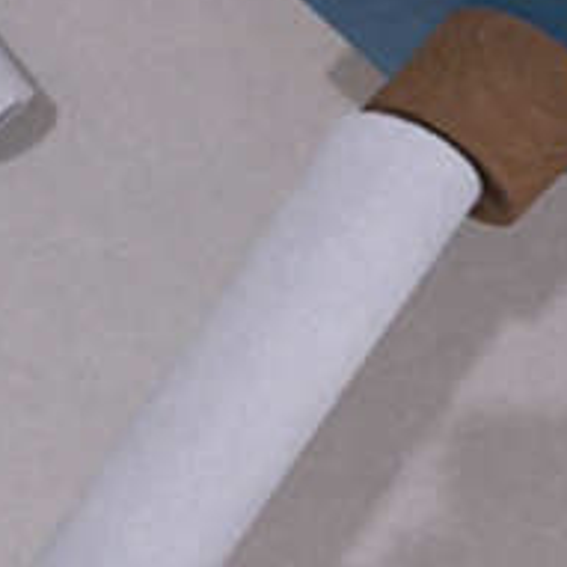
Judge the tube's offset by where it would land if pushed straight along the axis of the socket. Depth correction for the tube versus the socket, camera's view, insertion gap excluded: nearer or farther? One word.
farther

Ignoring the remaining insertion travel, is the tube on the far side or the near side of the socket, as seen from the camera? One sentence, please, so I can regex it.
It is on the near side.

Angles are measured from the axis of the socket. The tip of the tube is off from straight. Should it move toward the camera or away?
toward

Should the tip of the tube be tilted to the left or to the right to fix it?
The tip should be tilted to the right.

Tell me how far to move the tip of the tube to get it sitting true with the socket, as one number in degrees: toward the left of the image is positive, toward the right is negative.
-9°

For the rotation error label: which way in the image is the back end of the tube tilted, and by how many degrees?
Right, 9°

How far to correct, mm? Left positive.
-3.4 mm
